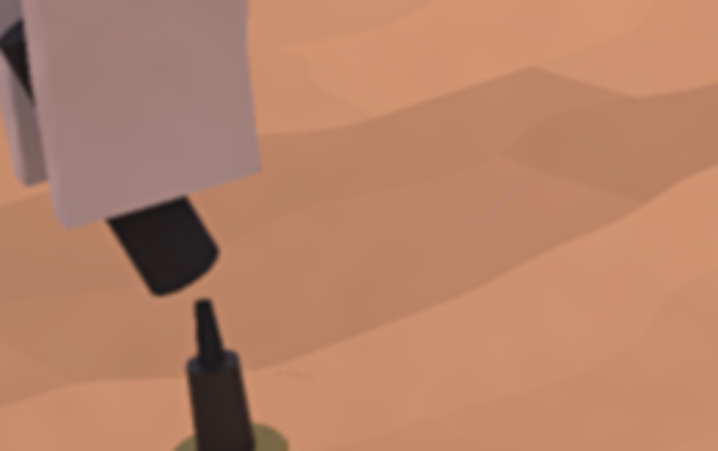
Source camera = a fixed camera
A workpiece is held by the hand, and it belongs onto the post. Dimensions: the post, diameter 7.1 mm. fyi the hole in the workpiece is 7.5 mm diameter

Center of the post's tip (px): (202, 301)
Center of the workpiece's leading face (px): (186, 272)
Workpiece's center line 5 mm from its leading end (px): (164, 237)
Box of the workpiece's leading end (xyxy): [151, 247, 221, 298]
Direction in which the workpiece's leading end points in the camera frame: [0.48, 0.85, 0.20]
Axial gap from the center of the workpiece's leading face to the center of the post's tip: 4 mm
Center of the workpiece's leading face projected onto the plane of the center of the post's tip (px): (191, 305)
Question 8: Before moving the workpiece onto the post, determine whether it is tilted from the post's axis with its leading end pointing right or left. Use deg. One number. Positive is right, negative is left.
21
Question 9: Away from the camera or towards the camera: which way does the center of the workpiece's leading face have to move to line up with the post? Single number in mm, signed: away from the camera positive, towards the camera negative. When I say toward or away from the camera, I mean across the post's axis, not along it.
0
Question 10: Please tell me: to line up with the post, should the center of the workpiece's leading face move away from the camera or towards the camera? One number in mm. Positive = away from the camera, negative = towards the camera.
0
